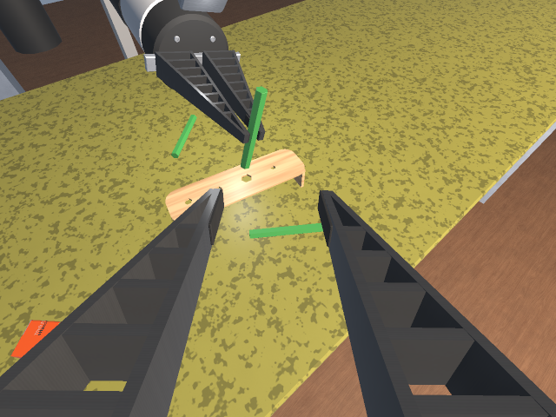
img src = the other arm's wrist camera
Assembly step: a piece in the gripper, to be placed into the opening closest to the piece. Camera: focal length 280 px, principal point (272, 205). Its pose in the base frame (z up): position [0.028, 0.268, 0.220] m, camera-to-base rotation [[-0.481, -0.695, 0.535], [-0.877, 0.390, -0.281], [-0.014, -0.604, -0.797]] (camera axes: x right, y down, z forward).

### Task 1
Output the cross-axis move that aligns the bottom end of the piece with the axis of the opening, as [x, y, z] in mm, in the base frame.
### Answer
[3.0, -1.0, 0.0]

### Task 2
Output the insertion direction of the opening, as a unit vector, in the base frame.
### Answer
[0.00, 0.00, -1.00]

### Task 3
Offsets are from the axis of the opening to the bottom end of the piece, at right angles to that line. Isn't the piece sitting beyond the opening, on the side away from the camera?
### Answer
No

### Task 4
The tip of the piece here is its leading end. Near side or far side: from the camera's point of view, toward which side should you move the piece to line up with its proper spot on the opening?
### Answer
Far side

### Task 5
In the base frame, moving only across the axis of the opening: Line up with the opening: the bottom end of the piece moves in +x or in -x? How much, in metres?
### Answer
+x, 0.003 m

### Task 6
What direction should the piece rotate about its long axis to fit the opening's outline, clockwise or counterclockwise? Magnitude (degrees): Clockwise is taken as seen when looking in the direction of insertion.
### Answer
Unclear from this view: probably between 23° clockwise and 11° counterclockwise. I'd look again from closer, or from another side.

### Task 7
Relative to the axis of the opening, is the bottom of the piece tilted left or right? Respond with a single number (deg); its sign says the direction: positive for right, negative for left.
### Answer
-14

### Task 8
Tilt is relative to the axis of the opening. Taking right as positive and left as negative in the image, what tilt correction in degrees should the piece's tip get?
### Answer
14°

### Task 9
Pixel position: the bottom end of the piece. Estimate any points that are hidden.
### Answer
(244, 165)

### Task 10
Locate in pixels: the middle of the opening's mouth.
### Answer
(246, 178)

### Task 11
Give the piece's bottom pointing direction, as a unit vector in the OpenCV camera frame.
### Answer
[-0.23, 0.61, 0.76]

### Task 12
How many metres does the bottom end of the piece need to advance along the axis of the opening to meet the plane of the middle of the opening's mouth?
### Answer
0.019 m

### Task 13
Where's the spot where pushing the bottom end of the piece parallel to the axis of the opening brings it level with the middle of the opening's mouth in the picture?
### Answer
(246, 180)

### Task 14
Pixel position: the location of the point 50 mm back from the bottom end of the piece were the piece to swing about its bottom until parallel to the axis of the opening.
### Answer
(238, 117)

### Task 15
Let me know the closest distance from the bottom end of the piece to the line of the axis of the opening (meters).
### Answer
0.003 m
